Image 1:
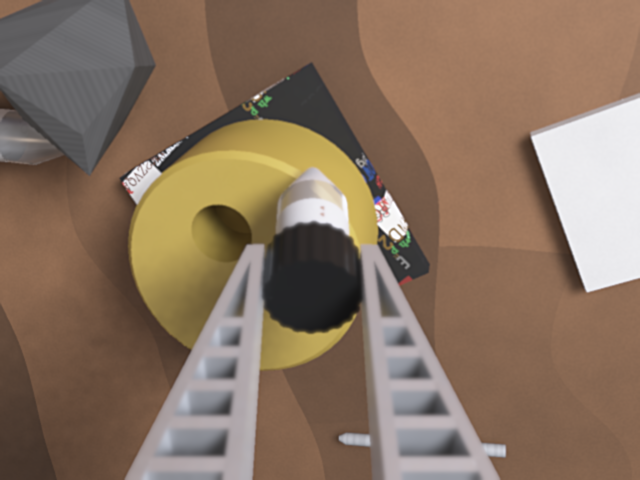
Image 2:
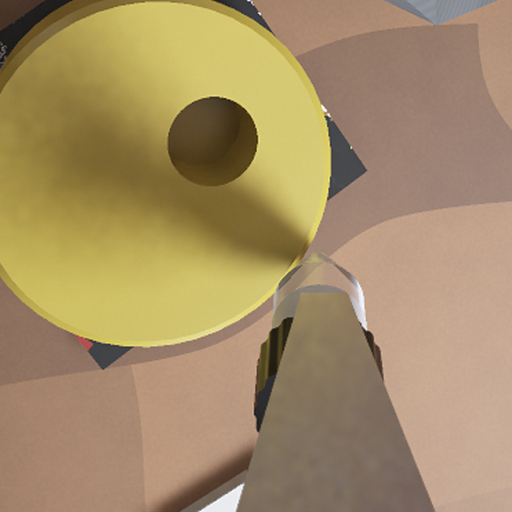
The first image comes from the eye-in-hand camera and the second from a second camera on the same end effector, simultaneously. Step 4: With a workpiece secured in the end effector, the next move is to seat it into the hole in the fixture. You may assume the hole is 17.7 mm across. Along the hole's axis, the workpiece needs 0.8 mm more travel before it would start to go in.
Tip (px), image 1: [312, 174]
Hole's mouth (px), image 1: [221, 233]
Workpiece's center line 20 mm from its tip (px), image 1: [312, 220]
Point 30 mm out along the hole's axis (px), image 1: [182, 283]
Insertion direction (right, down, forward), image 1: [0.20, -0.40, 0.89]
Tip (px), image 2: [317, 260]
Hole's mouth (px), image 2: [213, 141]
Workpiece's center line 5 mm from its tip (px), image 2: [318, 273]
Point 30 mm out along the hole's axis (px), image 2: [238, 176]
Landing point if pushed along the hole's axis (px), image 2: [316, 259]
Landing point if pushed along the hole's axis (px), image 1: [313, 173]

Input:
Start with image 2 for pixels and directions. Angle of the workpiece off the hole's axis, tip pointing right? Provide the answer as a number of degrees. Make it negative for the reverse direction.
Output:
13

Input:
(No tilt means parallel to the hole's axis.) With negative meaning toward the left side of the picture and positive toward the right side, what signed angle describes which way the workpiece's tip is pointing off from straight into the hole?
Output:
+13°

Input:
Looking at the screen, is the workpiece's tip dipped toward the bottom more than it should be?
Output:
No

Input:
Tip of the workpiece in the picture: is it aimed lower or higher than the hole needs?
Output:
higher

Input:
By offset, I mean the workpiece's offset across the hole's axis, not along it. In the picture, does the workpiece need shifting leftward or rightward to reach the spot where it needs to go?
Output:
It needs shifting leftward.

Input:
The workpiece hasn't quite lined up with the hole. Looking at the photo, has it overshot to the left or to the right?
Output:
It has overshot to the right.

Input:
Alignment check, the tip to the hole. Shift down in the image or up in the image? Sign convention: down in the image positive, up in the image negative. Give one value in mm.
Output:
-25.1

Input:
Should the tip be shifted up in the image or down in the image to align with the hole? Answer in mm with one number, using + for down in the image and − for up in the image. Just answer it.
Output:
-25.1

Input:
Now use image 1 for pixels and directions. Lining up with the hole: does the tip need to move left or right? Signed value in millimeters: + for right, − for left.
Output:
-26.0

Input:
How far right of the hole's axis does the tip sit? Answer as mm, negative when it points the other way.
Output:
26.0

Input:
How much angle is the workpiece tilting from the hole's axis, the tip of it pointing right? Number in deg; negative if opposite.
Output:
-11
